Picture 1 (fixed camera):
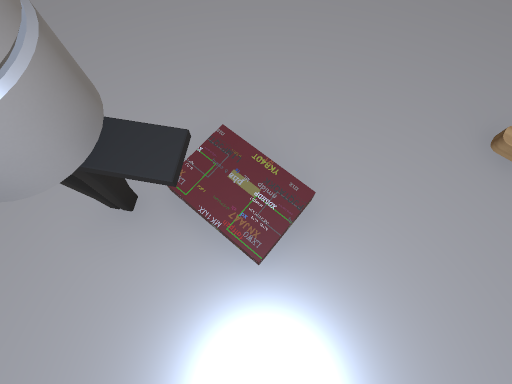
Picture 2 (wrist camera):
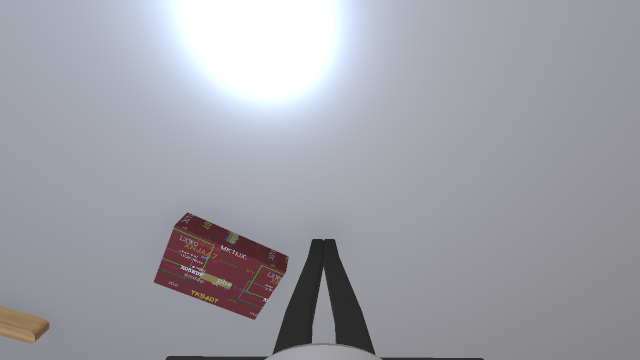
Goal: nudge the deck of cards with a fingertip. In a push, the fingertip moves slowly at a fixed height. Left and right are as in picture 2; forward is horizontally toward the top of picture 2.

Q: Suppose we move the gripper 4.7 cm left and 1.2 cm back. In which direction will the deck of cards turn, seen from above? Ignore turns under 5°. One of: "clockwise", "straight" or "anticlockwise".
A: clockwise

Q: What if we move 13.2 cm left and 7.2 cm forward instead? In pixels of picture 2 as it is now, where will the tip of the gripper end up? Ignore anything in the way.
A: (112, 150)
